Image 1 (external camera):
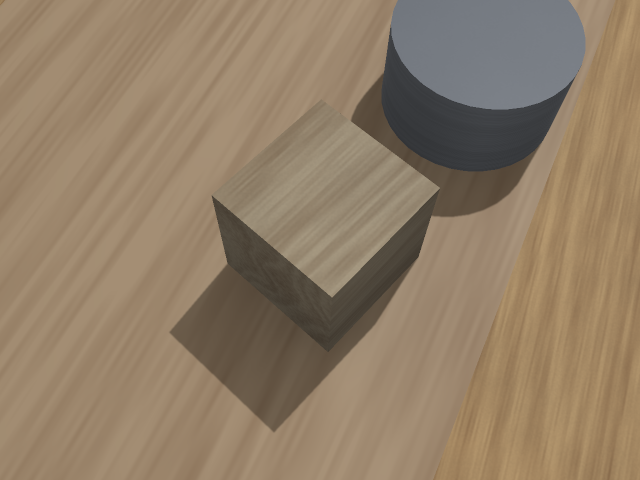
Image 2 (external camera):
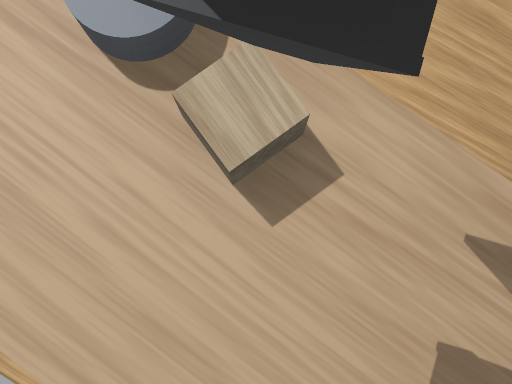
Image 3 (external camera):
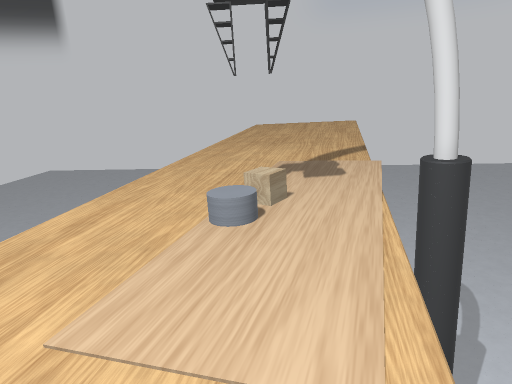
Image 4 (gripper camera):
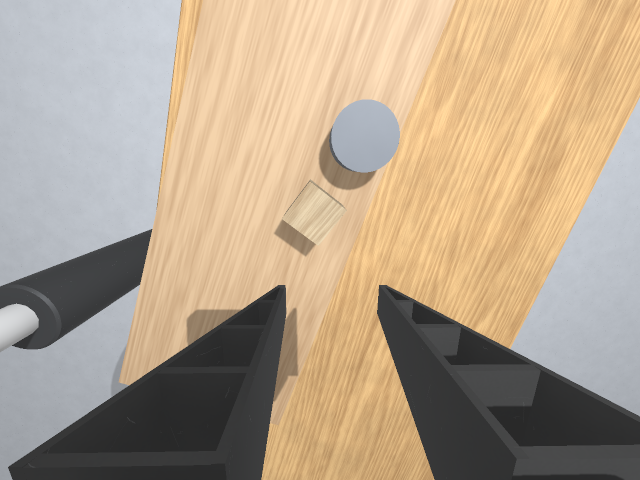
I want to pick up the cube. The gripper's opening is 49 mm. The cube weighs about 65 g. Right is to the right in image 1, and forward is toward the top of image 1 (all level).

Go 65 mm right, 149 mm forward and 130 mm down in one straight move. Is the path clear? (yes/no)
yes
